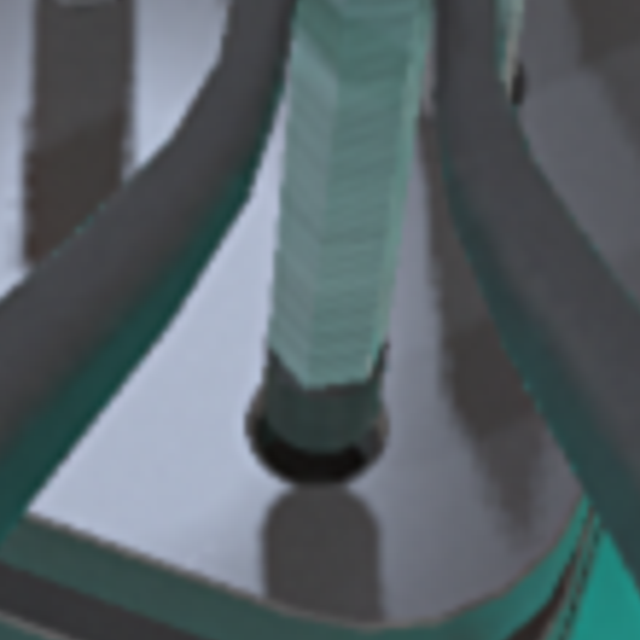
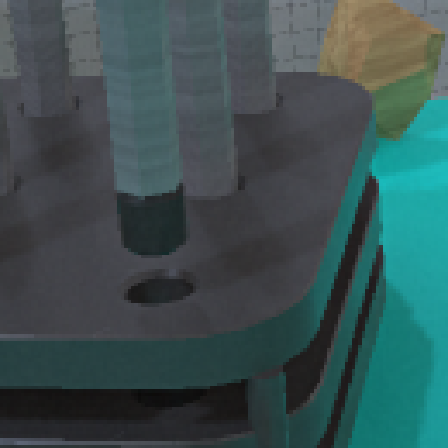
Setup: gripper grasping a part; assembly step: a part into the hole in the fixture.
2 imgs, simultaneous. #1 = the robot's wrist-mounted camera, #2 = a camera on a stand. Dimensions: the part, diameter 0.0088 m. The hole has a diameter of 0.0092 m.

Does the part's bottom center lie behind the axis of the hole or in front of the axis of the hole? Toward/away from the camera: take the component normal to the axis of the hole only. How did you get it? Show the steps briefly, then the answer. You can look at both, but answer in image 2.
Image 2: bottom at x=155, y=244, hole at x=158, y=286
Image 1: bottom at x=320, y=402, hole at x=317, y=424
Let g be the gap along the axis, d the offset away from image 2's camera, and s the offset to the right in image 2
s ≈ 0.2 mm
In image 2 it looks 5.4 mm out along the axis: 0.91 g + 0.42 d = 5.4
In image 1 it looks 1.5 mm out along the axis: 0.54 g + 0.84 d - 0.01 s = 1.5
Solving: g = 7.3 mm, d = -2.9 mm
Final answer: In front
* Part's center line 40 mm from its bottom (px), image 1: x=358, y=65
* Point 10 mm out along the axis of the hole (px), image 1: x=323, y=345
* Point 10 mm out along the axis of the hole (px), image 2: x=151, y=217
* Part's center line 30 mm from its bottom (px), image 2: x=134, y=27
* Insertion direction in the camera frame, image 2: [0.08, 0.92, 0.39]
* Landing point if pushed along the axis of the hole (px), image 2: x=161, y=296
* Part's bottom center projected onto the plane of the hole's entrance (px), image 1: x=315, y=460
